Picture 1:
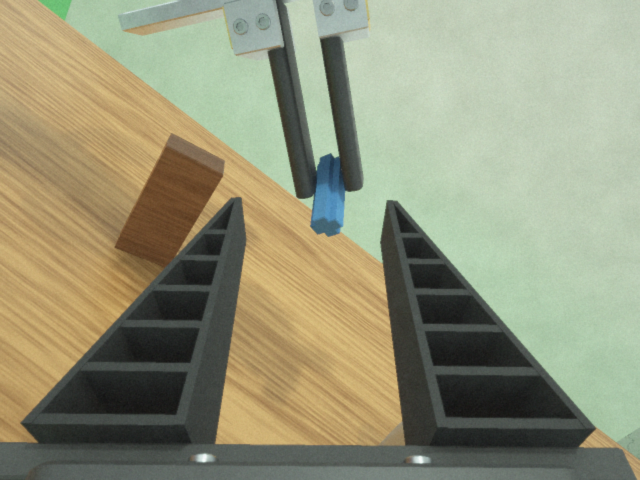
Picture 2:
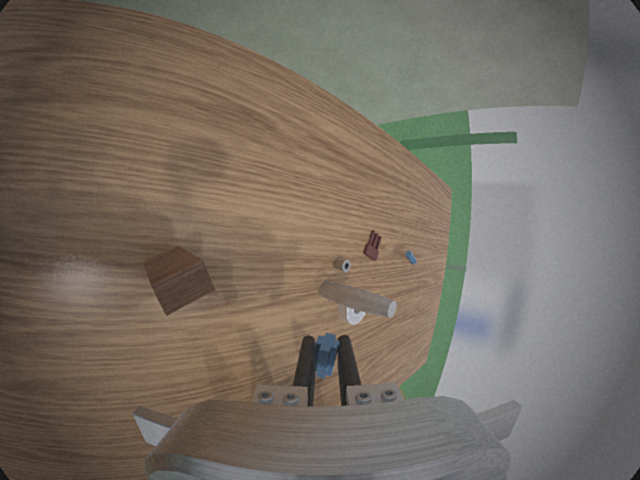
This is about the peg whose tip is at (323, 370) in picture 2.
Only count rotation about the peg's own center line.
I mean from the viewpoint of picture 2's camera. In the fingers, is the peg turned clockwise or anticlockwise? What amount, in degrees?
clockwise, 19 deg
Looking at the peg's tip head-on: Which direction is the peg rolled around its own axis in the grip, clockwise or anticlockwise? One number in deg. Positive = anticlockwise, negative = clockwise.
19
